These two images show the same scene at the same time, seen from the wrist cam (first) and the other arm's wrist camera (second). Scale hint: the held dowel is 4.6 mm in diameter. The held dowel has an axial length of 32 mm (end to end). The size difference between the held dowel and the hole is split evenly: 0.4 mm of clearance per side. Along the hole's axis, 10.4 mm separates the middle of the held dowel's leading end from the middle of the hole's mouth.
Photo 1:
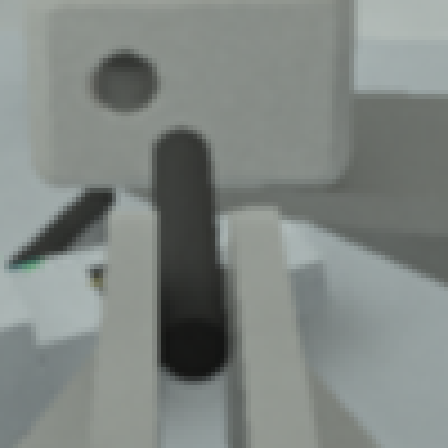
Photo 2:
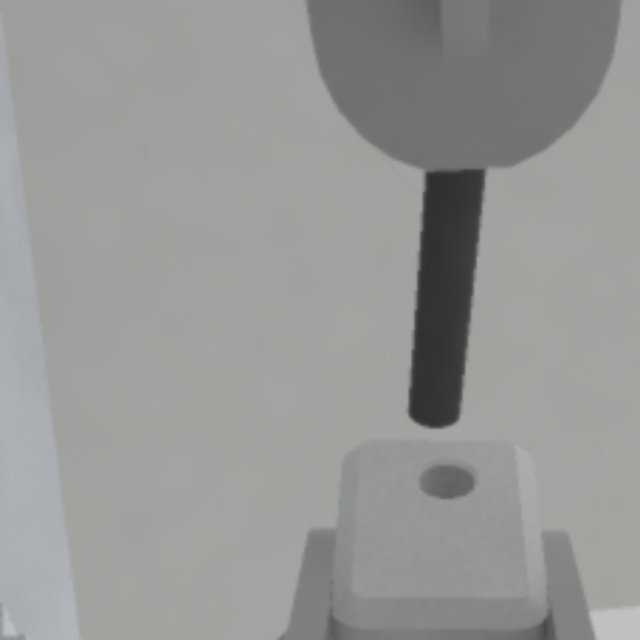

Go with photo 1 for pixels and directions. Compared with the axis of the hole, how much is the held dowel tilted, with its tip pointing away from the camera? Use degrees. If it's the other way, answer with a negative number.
3

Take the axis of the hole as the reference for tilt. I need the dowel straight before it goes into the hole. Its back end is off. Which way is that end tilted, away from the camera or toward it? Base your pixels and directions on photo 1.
Toward the camera.

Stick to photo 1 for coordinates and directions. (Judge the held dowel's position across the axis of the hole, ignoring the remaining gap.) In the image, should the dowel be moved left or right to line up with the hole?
Left

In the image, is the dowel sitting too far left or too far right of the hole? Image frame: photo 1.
Right
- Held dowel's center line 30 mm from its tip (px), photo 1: (193, 336)
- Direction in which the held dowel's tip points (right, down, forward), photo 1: [0.00, -0.43, 0.90]
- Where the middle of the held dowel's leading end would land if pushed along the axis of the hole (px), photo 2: (432, 506)
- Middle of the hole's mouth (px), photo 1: (125, 85)
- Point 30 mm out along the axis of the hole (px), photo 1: (120, 263)
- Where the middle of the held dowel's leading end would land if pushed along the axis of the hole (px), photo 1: (179, 100)
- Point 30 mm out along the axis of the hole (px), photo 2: (454, 176)
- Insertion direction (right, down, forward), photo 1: [0.01, -0.48, 0.87]
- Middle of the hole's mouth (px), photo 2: (446, 478)
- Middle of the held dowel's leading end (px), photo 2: (434, 413)
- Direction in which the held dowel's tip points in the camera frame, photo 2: [-0.06, 0.74, 0.67]
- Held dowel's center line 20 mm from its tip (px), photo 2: (453, 196)
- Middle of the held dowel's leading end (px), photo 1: (181, 155)

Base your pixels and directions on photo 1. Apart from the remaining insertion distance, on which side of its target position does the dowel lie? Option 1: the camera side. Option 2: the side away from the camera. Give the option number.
2

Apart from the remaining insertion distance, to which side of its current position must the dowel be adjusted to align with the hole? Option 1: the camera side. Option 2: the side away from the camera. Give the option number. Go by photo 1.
1
